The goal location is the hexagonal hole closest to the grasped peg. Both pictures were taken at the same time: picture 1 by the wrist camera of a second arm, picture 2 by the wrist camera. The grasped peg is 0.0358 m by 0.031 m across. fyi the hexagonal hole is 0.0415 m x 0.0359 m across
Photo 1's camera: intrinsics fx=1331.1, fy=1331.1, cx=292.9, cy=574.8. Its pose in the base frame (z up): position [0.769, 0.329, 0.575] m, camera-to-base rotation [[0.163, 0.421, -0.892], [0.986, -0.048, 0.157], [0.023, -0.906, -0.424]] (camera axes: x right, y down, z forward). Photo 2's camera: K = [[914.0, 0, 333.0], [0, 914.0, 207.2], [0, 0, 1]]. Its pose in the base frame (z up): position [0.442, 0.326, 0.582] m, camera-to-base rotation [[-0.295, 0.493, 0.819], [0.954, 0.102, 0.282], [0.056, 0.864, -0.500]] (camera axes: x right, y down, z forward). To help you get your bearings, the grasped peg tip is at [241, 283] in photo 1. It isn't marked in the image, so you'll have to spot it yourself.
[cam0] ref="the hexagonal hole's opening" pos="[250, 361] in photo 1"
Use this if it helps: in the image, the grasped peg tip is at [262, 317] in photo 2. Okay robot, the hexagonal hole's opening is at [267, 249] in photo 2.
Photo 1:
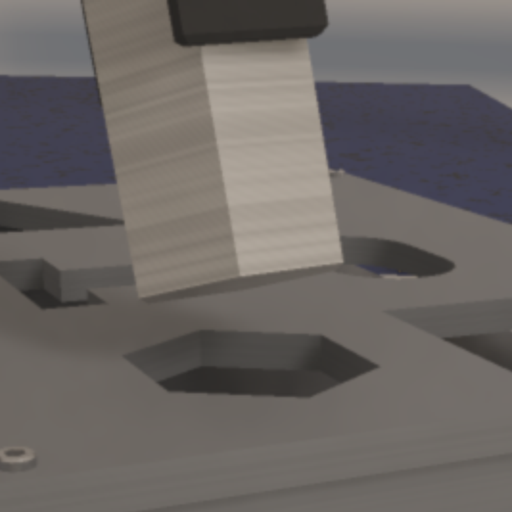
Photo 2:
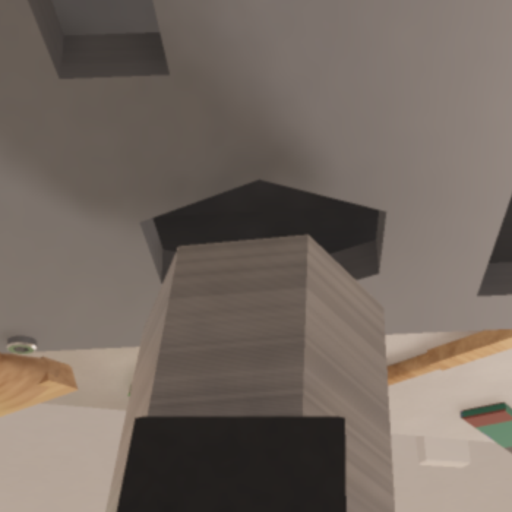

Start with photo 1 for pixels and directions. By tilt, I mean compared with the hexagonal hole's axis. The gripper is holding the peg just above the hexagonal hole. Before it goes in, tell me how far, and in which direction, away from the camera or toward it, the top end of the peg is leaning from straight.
16 degrees, away from the camera
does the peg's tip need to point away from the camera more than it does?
yes
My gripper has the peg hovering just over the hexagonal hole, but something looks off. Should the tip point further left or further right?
Further left.
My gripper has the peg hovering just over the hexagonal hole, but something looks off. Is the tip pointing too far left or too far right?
Too far right.
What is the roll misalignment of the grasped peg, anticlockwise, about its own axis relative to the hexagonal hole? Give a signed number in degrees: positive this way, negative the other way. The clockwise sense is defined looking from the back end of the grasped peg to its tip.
-23
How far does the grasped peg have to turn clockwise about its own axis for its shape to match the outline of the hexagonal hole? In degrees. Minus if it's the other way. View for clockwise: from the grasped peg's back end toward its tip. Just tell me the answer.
-23
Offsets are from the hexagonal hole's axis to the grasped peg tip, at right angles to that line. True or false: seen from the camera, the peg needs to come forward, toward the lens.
True
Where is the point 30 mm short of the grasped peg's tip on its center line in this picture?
[206, 85]
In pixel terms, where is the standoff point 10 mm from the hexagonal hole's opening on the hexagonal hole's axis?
[251, 298]
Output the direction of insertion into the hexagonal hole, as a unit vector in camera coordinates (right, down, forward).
[-0.02, 0.91, 0.42]
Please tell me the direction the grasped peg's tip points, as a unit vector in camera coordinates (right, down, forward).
[0.17, 0.97, 0.16]
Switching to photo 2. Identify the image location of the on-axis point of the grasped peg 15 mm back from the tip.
[256, 400]
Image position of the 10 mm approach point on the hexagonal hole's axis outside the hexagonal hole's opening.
[268, 309]
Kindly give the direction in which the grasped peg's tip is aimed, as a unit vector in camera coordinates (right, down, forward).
[0.00, -0.65, 0.76]
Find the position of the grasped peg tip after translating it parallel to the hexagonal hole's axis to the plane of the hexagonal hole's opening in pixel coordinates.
[261, 244]
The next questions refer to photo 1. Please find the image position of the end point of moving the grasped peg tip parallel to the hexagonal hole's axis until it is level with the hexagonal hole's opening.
[241, 358]
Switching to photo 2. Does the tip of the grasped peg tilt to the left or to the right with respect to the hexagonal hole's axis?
Right
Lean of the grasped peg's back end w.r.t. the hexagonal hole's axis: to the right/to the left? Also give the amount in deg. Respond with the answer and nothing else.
Left, 4 degrees
